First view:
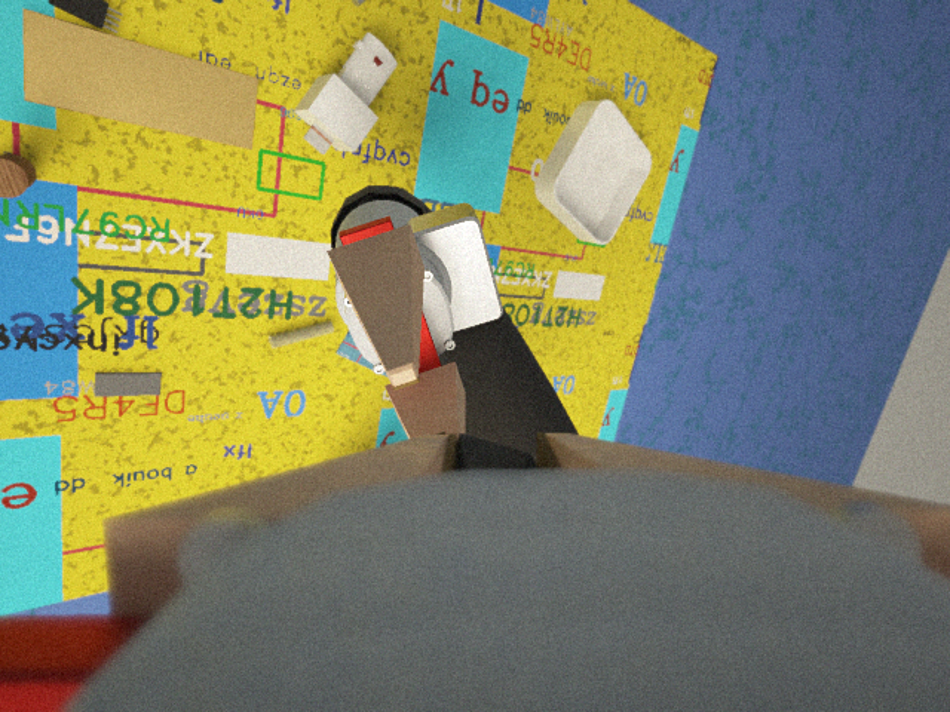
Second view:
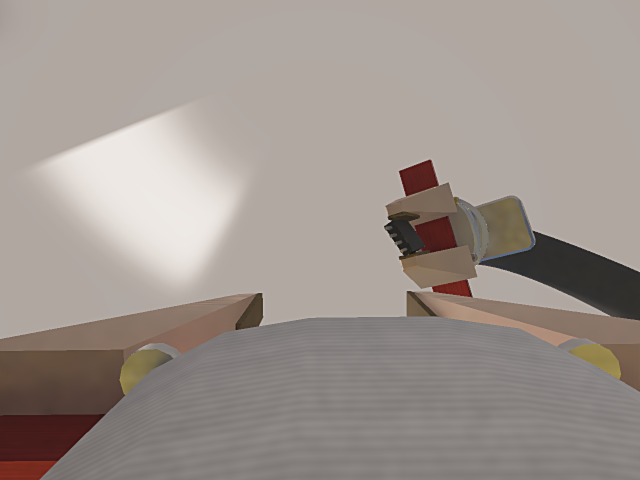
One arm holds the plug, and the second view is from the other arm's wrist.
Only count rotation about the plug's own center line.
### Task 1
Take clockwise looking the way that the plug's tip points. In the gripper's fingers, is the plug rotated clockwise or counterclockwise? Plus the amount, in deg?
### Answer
clockwise, 18°

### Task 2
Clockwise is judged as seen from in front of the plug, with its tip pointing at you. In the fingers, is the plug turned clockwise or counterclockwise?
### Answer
counterclockwise

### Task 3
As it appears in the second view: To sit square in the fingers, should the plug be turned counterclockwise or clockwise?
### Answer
clockwise
